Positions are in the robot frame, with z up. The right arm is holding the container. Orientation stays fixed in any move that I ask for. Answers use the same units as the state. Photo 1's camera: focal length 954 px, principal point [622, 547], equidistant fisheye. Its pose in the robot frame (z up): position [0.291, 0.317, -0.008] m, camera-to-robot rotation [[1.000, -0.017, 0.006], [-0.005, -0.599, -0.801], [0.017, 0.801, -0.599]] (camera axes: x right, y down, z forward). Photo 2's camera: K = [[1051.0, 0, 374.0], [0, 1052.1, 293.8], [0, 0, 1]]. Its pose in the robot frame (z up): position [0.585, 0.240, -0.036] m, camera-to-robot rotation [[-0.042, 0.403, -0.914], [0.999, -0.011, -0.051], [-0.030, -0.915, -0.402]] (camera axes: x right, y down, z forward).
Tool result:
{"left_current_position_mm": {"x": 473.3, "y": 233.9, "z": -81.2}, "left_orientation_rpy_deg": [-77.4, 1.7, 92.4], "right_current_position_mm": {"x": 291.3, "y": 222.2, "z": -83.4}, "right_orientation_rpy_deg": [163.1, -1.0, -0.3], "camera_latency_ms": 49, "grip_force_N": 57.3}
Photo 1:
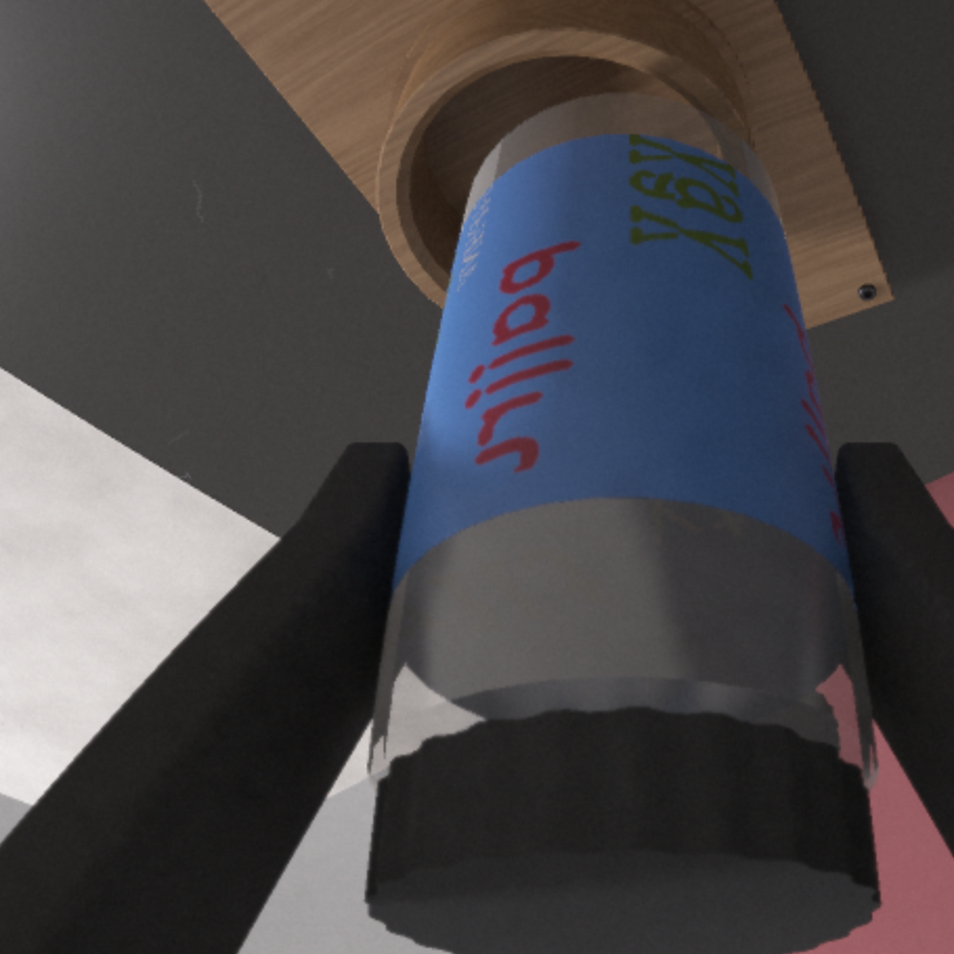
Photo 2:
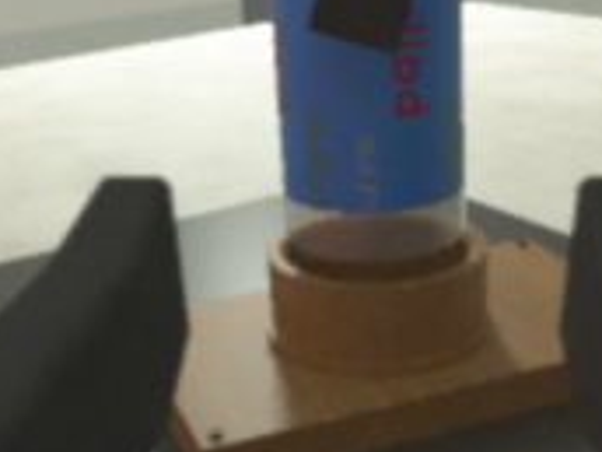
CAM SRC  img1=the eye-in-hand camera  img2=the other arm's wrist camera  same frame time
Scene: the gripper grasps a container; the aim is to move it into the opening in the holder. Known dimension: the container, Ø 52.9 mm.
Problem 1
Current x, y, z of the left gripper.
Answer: {"x": 473.3, "y": 233.9, "z": -81.2}
